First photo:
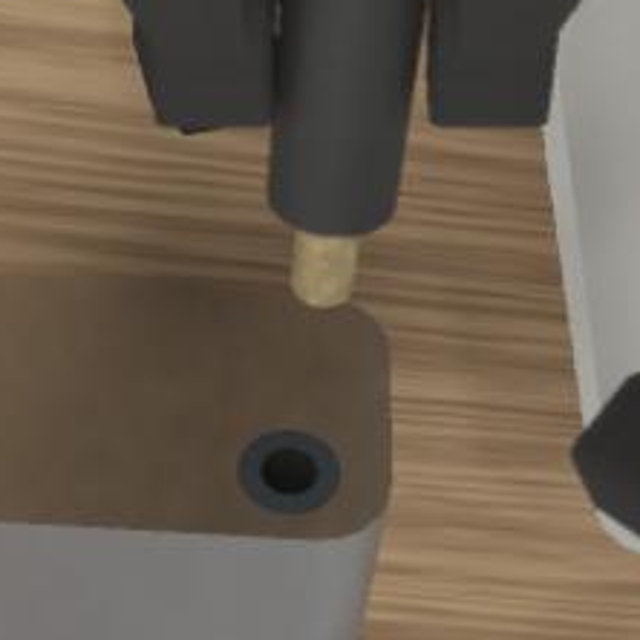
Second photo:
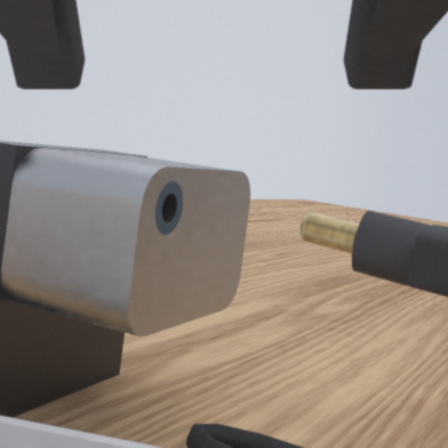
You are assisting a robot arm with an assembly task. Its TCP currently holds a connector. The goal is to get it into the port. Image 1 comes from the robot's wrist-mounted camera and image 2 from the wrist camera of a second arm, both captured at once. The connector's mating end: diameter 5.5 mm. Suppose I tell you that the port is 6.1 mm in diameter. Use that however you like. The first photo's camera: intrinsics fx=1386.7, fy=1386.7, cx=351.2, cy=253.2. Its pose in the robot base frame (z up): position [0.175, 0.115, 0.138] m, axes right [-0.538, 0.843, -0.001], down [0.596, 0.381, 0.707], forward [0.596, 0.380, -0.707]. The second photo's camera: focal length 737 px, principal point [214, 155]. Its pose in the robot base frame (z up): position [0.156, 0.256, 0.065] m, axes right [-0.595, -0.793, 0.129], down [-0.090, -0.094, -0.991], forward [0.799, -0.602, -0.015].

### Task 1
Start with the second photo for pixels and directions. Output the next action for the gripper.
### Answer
Swing the connector's tail end 4° up in the image, pivoting on its tip. Shift the connector 1.1 mm down in the image and 1.0 mm farther from the camera. Then push it straight in.
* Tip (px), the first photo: [321, 292]
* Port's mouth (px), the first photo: [289, 471]
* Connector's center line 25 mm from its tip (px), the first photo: [347, 55]
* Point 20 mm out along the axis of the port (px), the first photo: [304, 345]
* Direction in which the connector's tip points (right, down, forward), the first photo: [-0.10, 0.76, 0.65]
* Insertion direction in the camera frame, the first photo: [-0.10, 0.70, 0.70]
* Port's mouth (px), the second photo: [169, 208]
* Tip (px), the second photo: [303, 225]
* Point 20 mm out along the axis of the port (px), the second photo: [260, 224]
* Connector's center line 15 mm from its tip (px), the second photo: [384, 246]
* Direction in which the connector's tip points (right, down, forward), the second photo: [-0.88, -0.20, 0.44]
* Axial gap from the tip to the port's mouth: 28.8 mm
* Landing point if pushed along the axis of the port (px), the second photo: [168, 201]
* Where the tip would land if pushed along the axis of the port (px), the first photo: [297, 481]
